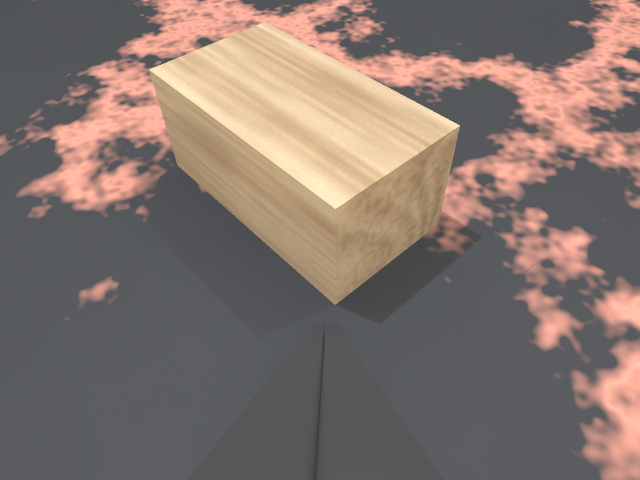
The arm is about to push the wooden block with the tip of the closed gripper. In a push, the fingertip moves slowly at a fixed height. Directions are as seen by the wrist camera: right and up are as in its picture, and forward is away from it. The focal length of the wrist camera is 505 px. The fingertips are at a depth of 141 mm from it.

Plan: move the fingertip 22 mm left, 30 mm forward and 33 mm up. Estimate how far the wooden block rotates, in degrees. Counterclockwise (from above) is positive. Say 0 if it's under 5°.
0

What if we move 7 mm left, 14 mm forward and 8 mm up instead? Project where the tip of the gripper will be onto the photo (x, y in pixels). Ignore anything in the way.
(301, 300)

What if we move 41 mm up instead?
(325, 185)
